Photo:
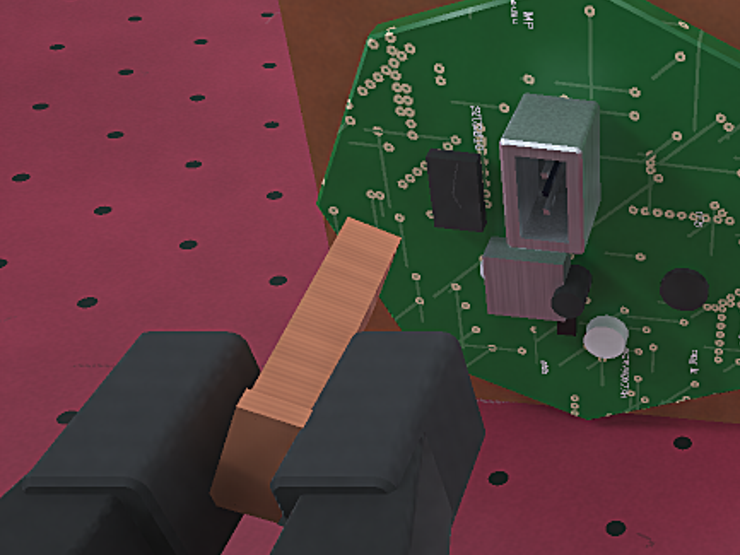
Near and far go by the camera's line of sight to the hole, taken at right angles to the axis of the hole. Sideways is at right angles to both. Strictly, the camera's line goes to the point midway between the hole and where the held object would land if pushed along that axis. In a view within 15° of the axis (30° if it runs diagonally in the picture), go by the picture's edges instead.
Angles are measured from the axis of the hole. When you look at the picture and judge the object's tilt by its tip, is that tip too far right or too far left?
The tip is too far left.
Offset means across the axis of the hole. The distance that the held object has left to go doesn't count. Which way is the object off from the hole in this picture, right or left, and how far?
Left, 13.4 mm
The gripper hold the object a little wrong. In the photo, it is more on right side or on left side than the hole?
Left side
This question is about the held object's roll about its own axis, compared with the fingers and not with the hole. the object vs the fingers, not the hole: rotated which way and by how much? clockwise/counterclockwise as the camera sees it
clockwise, 30°
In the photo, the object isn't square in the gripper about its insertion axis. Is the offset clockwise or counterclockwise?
Clockwise
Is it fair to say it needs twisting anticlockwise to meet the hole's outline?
Yes
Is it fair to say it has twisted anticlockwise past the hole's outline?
No
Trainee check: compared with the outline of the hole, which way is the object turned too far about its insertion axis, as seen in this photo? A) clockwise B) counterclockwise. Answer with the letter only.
A
